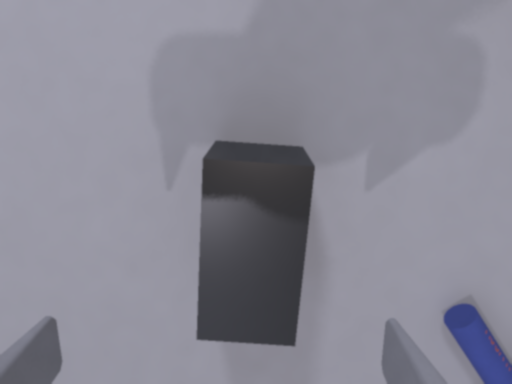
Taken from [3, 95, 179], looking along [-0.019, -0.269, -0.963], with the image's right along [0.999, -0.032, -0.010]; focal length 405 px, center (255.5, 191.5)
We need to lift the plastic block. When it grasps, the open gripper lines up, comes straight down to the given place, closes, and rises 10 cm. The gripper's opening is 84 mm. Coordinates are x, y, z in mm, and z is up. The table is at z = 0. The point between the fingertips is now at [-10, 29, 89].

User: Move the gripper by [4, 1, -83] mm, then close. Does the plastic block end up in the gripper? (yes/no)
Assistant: yes

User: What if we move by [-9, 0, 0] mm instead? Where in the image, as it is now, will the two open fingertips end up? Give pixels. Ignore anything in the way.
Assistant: [26, 341] and [349, 344]

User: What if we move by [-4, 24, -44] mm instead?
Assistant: [96, 203] and [338, 204]

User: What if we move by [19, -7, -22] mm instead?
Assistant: [155, 314] and [422, 316]
